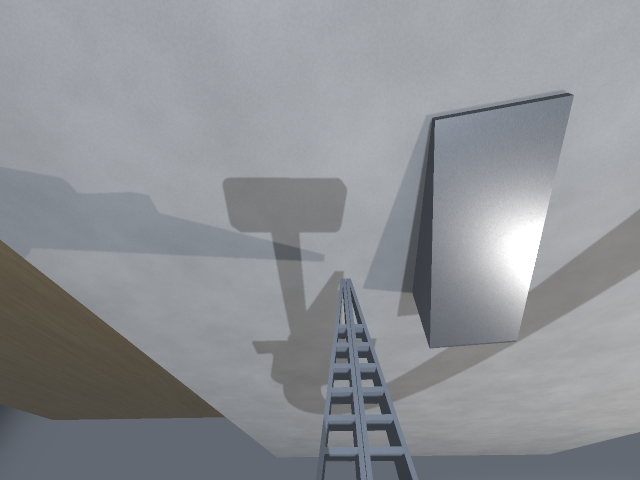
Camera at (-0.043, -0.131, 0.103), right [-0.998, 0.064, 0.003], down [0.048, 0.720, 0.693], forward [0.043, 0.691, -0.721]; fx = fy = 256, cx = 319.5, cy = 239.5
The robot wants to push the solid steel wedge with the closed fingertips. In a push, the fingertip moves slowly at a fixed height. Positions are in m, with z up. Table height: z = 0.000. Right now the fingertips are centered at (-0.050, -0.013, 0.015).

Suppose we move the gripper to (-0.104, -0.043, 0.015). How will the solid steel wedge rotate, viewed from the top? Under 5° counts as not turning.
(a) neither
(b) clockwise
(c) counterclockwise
b

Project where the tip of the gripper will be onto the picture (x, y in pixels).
(461, 238)

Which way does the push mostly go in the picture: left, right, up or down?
right

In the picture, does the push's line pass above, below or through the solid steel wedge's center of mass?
Above it

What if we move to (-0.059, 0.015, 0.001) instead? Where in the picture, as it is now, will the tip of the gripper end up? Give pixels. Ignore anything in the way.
(357, 288)

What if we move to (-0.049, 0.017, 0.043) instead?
(347, 353)

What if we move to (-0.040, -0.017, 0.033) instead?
(329, 306)
